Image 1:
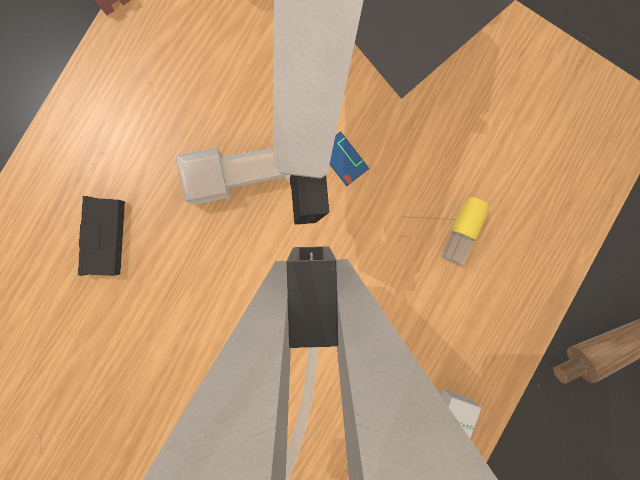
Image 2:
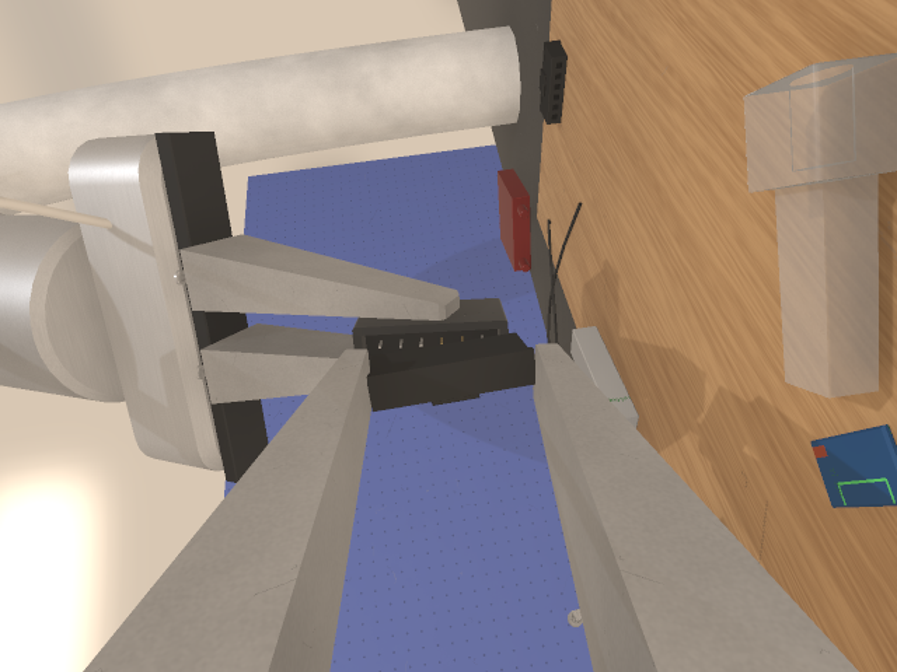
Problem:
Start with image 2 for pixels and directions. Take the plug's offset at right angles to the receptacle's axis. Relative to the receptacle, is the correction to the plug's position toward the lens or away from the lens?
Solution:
Away from the lens

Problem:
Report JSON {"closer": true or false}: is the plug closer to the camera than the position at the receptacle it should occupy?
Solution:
{"closer": true}

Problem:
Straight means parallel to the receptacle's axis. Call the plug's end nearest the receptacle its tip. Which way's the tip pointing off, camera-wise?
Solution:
Away from the camera.

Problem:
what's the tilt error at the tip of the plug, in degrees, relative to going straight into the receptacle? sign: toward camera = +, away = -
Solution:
-4°

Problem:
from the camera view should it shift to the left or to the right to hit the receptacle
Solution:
to the left

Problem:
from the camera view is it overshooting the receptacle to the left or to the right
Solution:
to the right

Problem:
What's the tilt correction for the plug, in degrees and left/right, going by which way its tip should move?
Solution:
5° right

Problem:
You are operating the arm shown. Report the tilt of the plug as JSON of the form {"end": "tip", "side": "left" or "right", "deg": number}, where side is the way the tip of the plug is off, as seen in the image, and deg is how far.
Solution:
{"end": "tip", "side": "left", "deg": 5}

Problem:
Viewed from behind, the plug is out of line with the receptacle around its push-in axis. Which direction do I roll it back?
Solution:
Clockwise

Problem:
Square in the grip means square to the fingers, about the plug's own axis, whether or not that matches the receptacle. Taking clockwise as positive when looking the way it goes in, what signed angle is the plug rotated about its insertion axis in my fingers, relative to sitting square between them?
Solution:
-6°
